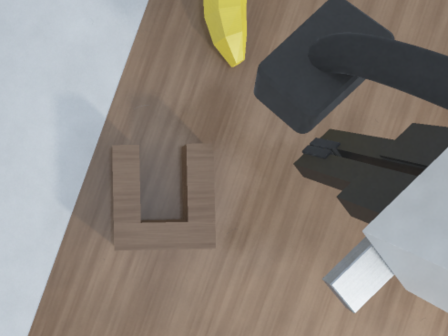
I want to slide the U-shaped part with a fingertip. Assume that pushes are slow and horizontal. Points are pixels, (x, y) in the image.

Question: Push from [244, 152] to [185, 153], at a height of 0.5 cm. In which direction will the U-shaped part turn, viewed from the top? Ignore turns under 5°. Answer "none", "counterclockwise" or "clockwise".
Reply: counterclockwise
